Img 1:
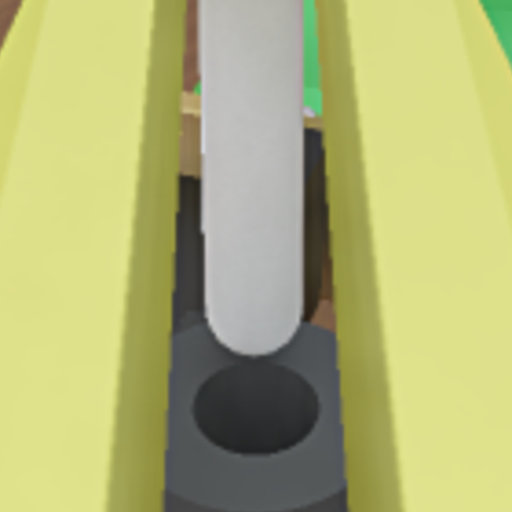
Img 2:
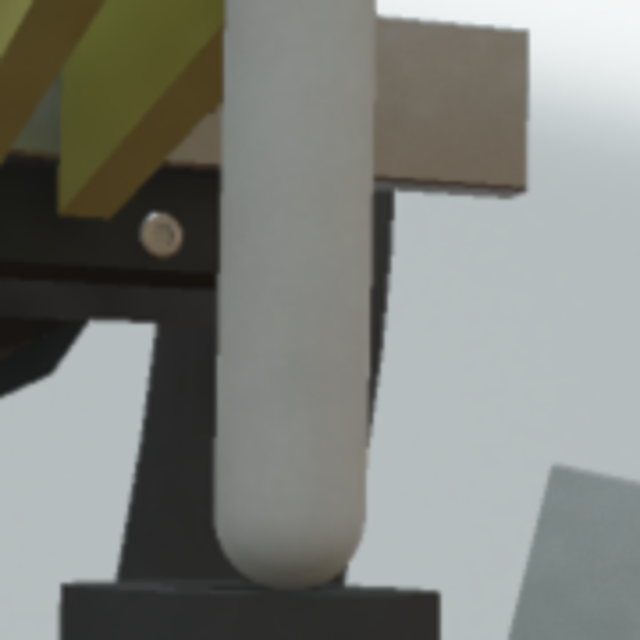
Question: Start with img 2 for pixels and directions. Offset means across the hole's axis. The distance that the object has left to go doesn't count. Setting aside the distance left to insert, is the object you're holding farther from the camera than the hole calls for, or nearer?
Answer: Nearer
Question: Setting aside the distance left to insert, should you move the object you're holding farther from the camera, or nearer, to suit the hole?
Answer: Farther
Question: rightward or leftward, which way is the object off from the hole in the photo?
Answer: rightward
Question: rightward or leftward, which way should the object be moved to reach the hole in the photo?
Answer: leftward
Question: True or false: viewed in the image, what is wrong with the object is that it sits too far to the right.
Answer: True
